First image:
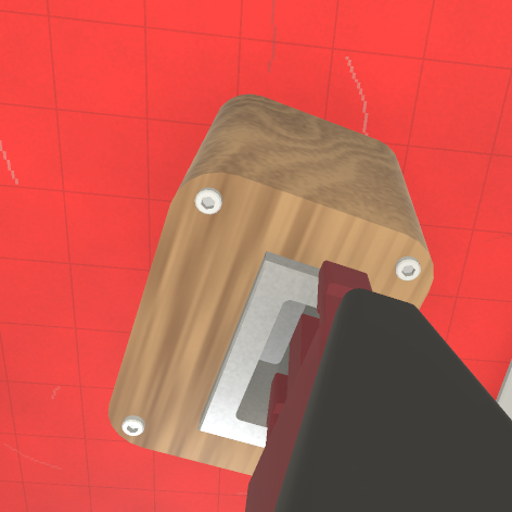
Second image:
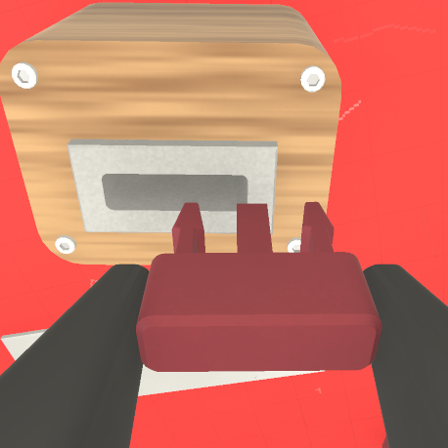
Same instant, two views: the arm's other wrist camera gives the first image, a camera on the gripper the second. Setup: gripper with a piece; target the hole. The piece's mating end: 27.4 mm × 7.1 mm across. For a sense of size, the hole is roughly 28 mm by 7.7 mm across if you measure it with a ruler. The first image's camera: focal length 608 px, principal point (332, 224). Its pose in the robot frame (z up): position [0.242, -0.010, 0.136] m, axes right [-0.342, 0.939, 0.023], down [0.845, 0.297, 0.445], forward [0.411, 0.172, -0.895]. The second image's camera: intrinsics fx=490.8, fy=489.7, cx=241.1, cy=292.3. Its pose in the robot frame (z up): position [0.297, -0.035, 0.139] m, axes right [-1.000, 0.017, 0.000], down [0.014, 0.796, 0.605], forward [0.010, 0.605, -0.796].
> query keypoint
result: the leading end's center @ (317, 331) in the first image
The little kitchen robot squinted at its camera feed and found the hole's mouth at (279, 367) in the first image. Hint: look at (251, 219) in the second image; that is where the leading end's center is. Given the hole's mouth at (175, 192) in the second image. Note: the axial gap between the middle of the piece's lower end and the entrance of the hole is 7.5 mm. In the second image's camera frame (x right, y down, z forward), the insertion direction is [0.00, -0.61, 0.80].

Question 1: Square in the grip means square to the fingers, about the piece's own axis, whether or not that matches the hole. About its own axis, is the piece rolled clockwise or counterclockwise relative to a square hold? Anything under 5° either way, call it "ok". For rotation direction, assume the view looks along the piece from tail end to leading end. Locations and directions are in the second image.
ok

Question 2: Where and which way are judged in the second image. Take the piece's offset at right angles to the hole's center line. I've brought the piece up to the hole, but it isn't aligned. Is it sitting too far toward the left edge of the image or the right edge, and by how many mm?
The right edge, 14.8 mm

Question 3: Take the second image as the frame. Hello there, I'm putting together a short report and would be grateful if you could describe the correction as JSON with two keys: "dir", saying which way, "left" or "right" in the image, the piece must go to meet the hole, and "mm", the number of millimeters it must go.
{"dir": "left", "mm": 14.8}
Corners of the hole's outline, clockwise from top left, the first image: (285, 298), (328, 311), (273, 429), (233, 418)
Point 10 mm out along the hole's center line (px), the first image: (275, 408)
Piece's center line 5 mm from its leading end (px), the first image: (317, 351)
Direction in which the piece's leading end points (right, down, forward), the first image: [-0.03, -0.43, 0.90]
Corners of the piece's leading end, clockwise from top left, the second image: (183, 202), (319, 201), (316, 235), (186, 236)
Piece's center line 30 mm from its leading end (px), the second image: (257, 326)
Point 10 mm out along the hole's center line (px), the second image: (169, 217)
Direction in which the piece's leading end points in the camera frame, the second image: [-0.01, -0.61, 0.80]
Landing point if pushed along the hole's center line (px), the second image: (250, 201)
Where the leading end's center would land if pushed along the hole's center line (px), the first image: (317, 304)
